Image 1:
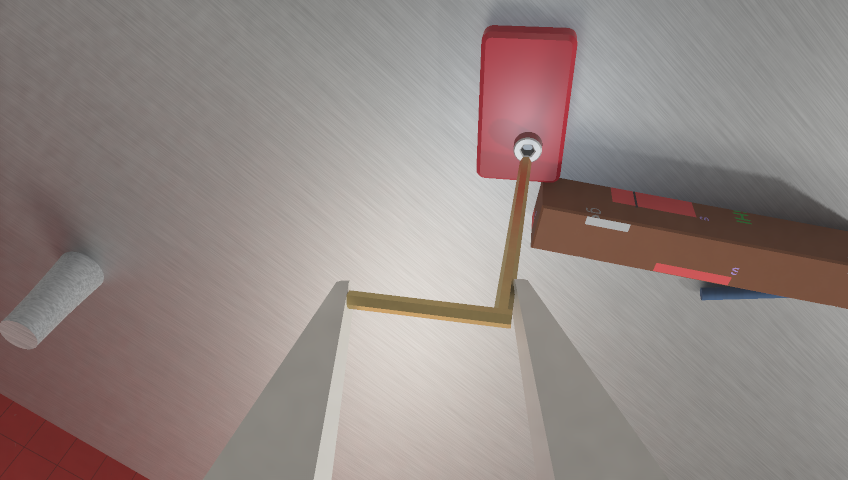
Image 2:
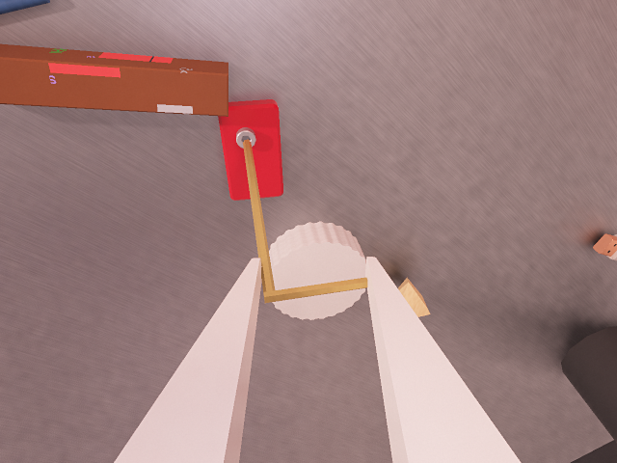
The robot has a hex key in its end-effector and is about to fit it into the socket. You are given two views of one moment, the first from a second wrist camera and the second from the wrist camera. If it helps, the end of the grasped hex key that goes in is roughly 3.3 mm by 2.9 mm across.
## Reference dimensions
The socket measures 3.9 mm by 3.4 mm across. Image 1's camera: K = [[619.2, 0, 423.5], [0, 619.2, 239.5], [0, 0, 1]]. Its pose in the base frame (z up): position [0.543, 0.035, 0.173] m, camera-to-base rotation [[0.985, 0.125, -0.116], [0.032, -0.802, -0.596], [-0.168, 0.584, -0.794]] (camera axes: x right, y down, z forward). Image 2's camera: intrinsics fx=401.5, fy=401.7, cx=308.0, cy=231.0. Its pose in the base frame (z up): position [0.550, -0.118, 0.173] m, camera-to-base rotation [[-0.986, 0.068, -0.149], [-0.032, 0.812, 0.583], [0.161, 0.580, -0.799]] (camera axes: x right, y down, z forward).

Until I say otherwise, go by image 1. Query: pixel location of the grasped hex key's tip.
(525, 161)

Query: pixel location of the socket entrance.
(527, 151)

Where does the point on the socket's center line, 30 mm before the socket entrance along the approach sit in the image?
(523, 207)

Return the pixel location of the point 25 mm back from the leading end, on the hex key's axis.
(520, 196)

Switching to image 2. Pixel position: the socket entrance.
(246, 140)

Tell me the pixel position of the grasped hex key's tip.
(246, 142)

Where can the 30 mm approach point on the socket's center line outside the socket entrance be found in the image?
(249, 173)

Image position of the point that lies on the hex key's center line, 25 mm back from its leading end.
(252, 178)

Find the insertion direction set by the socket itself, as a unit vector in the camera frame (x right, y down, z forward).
[-0.16, -0.58, 0.80]

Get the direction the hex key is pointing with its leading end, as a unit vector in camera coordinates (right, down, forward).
[-0.19, -0.69, 0.70]

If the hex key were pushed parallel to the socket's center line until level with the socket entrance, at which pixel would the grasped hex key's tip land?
(246, 138)

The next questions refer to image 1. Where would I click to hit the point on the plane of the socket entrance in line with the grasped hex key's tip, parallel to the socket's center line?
(526, 153)

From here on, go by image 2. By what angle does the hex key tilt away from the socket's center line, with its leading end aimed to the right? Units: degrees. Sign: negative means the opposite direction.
-2

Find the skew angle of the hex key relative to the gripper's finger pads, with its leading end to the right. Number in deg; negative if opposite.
-11

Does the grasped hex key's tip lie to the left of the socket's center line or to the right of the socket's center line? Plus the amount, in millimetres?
0.2 mm right

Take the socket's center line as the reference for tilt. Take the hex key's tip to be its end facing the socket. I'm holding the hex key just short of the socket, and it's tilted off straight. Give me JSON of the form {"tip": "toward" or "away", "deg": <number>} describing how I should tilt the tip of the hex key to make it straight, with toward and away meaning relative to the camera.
{"tip": "away", "deg": 9}

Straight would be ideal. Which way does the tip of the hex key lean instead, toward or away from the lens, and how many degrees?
Toward the lens, 9°

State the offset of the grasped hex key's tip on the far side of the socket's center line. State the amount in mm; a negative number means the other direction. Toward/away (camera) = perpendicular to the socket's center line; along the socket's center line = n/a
-1.0
